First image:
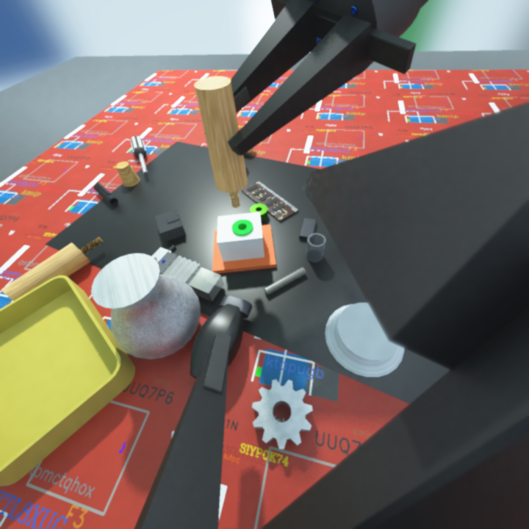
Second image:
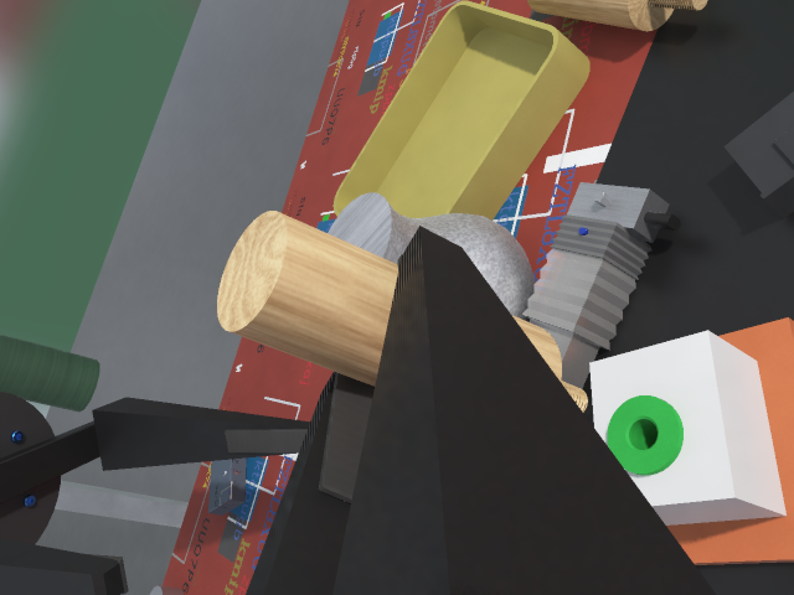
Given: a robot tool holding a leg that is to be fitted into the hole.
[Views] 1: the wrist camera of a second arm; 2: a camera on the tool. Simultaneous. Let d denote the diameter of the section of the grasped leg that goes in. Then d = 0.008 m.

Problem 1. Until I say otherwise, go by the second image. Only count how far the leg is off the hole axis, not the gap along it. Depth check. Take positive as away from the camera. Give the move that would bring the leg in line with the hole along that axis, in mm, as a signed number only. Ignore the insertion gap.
-2.2
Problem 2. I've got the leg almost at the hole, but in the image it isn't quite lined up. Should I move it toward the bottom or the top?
bottom
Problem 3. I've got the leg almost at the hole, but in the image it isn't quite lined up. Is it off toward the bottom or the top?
top
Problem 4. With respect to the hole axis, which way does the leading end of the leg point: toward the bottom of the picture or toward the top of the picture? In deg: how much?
0.0 deg
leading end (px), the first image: (236, 205)
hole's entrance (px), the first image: (242, 226)
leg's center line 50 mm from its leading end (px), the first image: (226, 152)
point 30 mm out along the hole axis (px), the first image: (237, 202)
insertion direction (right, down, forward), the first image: [0.07, 0.61, 0.79]
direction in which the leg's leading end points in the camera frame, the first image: [0.07, 0.61, 0.79]
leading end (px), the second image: (575, 402)
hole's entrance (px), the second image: (641, 433)
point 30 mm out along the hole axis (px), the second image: (577, 407)
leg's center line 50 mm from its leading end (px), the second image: (435, 345)
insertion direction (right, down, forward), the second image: [0.74, 0.33, 0.58]
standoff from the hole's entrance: 28.5 mm
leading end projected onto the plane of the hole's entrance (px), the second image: (636, 427)
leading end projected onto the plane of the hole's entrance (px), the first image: (240, 227)
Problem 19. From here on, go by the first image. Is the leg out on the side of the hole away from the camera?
No
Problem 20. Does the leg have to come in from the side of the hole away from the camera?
No
